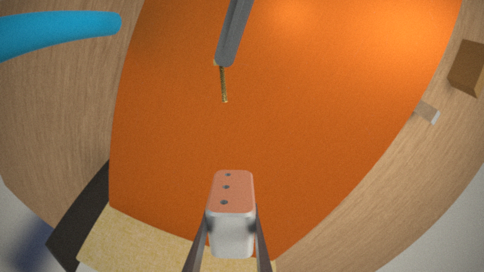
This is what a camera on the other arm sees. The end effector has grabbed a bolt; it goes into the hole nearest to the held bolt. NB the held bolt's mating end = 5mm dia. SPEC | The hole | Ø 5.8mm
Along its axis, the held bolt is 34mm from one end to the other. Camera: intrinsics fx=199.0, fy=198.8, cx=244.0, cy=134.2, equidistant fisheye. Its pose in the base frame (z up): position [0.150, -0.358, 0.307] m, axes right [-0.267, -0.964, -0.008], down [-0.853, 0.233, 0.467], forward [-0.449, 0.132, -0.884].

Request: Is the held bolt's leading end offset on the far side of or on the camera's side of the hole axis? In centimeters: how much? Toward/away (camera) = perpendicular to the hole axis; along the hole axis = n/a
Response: camera's side, 0.31 cm
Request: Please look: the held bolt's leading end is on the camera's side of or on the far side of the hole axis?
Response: camera's side
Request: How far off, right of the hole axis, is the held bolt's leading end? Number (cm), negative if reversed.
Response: -0.17
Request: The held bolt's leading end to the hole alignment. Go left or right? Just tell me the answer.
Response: right
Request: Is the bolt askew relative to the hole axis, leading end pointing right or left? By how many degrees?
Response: right, 5 deg
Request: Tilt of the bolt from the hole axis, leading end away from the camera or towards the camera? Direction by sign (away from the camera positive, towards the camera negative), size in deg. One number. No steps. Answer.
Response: -1
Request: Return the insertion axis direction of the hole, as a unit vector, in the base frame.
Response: [-0.94, 0.28, 0.19]
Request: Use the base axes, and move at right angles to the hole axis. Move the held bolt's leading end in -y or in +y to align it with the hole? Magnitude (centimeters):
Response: -y, 0.12 cm
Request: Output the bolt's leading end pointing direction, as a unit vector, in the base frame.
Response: [-0.96, 0.18, 0.21]
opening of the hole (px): [227, 174]
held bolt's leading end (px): [224, 101]
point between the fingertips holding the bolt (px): [222, 66]
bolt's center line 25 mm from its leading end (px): [221, 70]
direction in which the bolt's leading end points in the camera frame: [0.08, 0.96, 0.27]
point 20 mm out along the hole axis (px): [227, 154]
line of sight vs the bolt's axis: 84 deg
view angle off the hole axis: 62 deg
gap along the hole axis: 6.51 cm
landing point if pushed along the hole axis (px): [225, 176]
